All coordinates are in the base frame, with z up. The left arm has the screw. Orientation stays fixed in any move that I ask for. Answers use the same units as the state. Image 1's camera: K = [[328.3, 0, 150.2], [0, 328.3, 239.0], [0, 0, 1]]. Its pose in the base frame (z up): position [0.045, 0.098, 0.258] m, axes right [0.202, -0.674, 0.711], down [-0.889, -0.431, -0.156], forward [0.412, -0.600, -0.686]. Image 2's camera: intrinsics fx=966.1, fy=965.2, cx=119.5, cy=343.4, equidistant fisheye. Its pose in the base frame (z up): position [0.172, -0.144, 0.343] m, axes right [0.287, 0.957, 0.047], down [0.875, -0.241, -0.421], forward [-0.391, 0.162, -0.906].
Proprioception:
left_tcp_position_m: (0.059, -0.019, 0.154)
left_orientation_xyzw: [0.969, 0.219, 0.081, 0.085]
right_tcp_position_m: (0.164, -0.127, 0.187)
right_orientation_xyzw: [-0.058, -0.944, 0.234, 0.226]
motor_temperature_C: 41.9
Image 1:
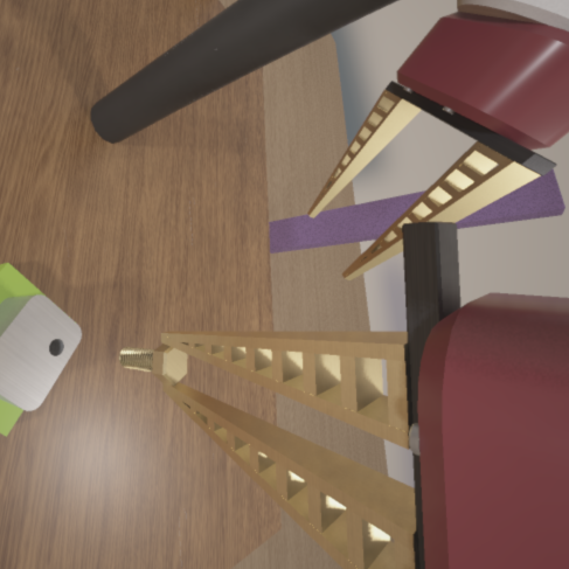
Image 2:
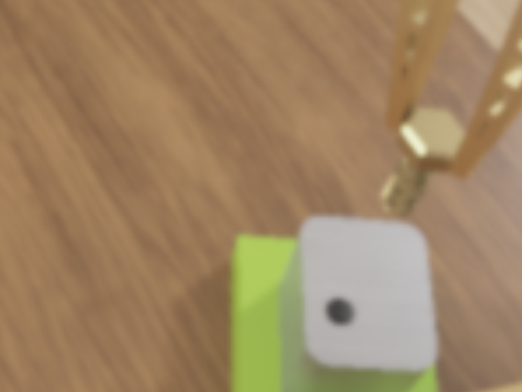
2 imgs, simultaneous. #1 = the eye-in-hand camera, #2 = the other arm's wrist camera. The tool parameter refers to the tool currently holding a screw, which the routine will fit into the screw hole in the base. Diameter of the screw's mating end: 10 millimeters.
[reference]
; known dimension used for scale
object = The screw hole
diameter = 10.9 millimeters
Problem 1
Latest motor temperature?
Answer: 41.9 C
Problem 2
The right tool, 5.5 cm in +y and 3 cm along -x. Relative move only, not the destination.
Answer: (-0.030, 0.055, 0.000)
